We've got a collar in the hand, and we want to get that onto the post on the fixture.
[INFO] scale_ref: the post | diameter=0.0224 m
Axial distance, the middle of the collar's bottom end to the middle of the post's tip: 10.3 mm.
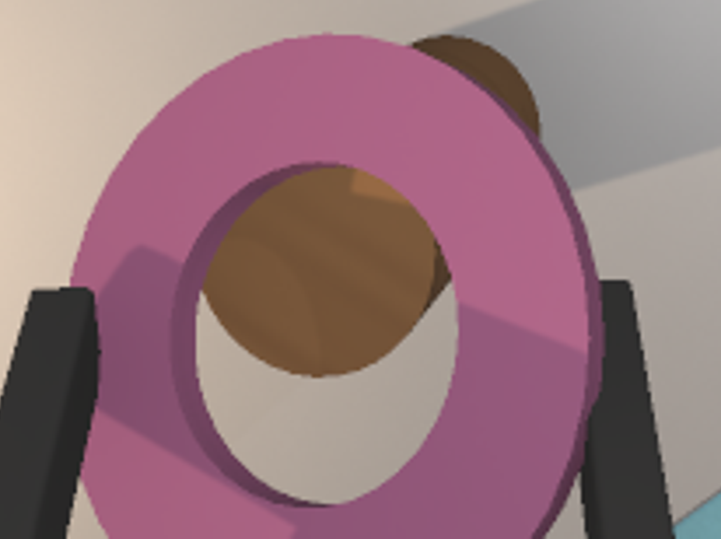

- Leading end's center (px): (331, 329)
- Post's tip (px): (311, 246)
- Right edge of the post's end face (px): (434, 254)
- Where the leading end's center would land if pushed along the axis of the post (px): (365, 292)

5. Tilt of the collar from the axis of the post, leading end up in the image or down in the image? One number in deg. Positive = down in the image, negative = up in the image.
17

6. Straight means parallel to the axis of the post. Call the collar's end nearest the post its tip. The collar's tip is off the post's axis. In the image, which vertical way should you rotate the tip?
Up

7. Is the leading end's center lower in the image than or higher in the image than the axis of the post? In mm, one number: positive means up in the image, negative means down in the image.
-4

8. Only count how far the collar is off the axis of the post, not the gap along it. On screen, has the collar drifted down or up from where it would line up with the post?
Down

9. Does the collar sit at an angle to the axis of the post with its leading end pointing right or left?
Right

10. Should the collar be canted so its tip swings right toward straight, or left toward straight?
Left
